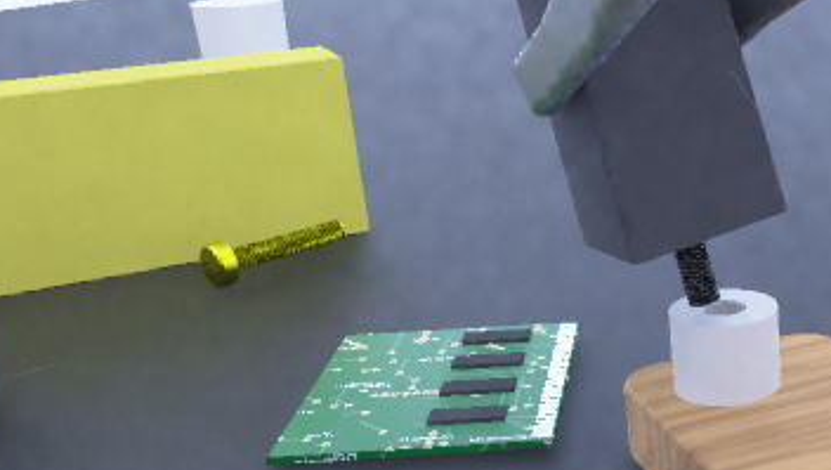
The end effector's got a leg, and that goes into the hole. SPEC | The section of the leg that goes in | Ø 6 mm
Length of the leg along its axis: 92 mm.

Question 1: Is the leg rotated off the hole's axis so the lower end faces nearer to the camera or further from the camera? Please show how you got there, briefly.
If it were straight, the leg would be seen about 70° from end-on
It's seen about 74° from end-on
Its back end leans 74 - 70 = 4° further from the camera, so its lower end points nearer to the camera
Answer: Nearer

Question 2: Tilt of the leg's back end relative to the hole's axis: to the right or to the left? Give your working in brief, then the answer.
Lower end at (704, 301)
30 mm back along its center line: (657, 135)
If it were straight, that would be at (693, 132)
The difference has a component of 36.5 px to the left
At about 6.02 px/mm, that's 36.5 / 6.02 = 6.1 mm
Its back end leans asin(6.1 / 30) = 12° that way, so its lower end points to the right
Answer: Left

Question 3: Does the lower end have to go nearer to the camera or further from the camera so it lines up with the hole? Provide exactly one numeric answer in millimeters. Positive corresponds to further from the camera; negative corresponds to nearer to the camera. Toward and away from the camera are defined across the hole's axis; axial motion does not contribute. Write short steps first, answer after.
Lower end at (704, 301), hole at (723, 307)
Gap along the axis ≈ 1.9 mm
Pushed straight in, it lands at (705, 311)
Its miss has a component of 3.2 px nearer to the camera
Scale that way ≈ 1.95 px/mm
Offset = 3.2 / 1.95 = 1.6 mm
Answer: 1.6

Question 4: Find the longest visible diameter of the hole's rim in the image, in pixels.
42

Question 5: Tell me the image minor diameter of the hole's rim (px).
14

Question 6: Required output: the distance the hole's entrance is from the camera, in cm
24.1 cm

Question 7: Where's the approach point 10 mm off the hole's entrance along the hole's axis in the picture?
(719, 253)

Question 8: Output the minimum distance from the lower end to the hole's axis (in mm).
3.5

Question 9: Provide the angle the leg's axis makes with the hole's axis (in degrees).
12
